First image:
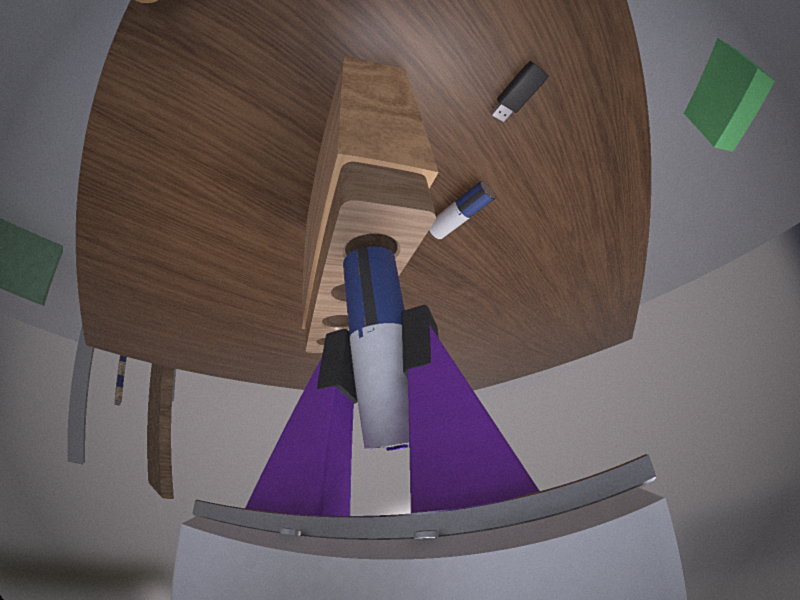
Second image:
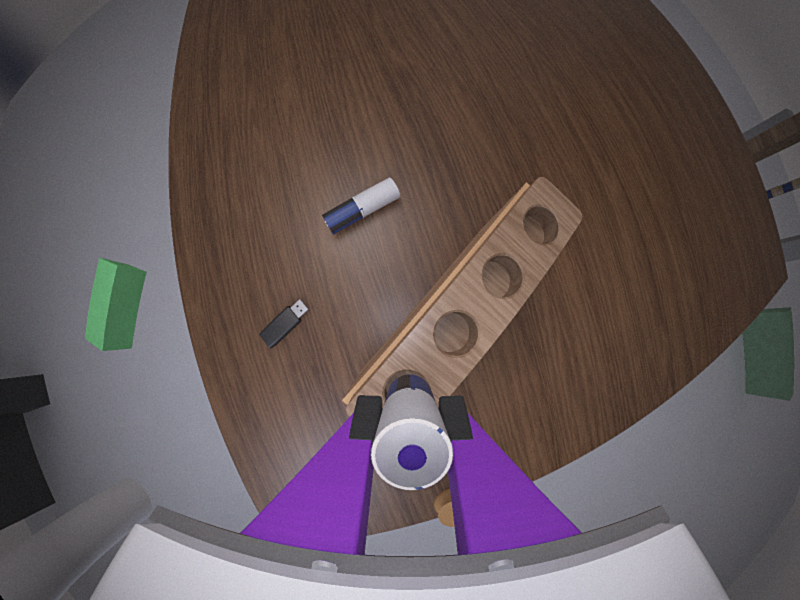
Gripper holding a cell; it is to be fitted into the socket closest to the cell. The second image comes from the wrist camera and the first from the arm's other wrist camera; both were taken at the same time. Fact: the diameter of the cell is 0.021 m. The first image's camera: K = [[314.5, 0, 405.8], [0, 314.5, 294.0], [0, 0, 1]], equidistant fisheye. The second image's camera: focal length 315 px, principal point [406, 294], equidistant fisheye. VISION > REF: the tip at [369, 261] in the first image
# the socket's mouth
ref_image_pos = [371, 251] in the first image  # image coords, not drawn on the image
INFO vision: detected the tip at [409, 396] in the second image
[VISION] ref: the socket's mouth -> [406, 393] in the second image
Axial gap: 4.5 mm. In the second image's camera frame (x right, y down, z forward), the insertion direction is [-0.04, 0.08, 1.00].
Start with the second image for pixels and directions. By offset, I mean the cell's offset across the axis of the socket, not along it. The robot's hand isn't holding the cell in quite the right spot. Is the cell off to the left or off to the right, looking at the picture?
It's off to the right.
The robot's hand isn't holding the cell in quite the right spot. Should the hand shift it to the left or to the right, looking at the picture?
It should shift it to the left.
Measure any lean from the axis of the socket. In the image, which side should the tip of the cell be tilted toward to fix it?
Left
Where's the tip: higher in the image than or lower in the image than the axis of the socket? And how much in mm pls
0 mm
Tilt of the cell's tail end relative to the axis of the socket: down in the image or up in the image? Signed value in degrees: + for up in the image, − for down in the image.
1
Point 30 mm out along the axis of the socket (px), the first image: [377, 320]
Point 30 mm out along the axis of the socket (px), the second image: [409, 410]
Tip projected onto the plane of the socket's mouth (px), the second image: [409, 393]
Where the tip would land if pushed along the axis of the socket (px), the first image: [368, 252]
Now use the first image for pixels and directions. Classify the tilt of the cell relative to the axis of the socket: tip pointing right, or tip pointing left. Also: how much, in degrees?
3° left
